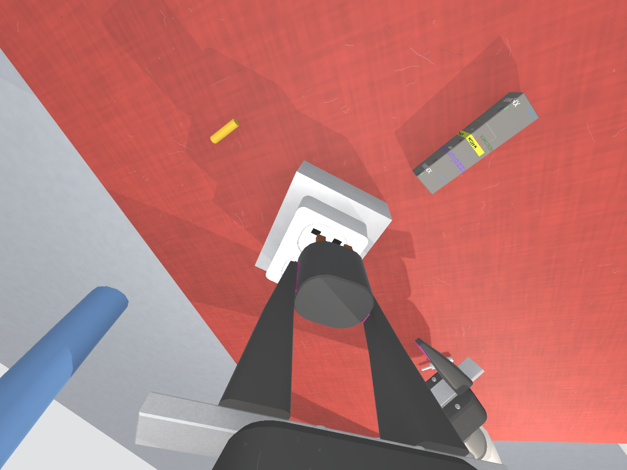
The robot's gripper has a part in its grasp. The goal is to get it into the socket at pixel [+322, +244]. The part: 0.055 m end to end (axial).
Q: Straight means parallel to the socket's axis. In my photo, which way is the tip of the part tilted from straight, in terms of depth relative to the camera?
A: Away from the camera
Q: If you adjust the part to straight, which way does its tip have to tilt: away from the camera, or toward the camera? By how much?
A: Toward the camera, 2.2 degrees
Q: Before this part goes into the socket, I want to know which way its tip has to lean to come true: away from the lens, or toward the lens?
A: Toward the lens
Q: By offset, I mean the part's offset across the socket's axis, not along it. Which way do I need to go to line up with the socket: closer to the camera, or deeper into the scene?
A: Deeper into the scene.
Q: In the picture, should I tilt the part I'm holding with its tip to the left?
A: No
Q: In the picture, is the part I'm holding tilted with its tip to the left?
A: Yes
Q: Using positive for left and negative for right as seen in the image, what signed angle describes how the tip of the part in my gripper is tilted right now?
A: 7.6°
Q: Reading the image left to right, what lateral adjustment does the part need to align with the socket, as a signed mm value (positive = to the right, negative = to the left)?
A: -6.6 mm
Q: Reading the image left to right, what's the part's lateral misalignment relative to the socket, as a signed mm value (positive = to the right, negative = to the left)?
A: +6.6 mm
